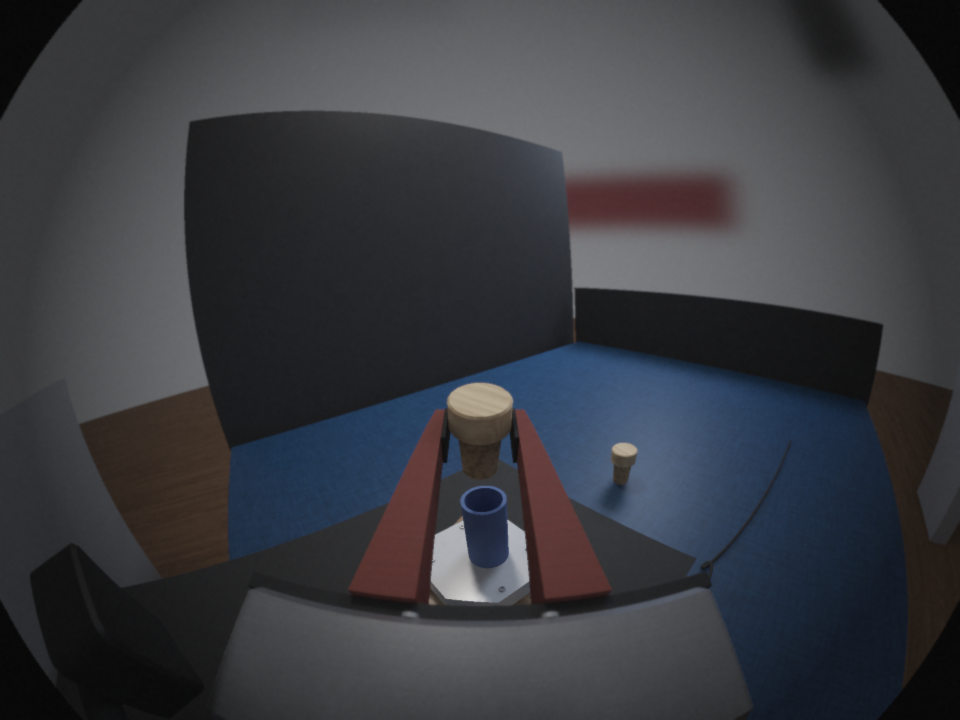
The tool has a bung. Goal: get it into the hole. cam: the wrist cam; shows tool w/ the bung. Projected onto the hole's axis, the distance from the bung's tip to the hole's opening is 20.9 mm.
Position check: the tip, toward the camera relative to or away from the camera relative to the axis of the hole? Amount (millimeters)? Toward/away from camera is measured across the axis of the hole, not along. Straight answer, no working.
away, 1 mm
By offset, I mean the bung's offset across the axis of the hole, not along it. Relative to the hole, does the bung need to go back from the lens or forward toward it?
Forward toward the lens, 1 mm.
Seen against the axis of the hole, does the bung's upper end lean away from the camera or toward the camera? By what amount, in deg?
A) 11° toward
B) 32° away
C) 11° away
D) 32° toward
A
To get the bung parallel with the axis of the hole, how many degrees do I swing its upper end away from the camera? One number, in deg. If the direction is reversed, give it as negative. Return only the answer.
11
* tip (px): (480, 467)
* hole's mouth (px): (483, 499)
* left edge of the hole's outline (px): (464, 501)
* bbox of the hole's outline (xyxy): [464, 487, 502, 512]
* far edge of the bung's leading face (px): (479, 455)
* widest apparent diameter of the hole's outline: 39 px
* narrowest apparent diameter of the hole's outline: 24 px
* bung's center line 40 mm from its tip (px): (480, 403)
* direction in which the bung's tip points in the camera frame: [0.00, 0.89, 0.45]
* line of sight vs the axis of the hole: 50°
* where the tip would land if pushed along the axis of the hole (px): (482, 497)
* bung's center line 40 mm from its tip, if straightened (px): (473, 396)
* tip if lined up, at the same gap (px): (480, 468)
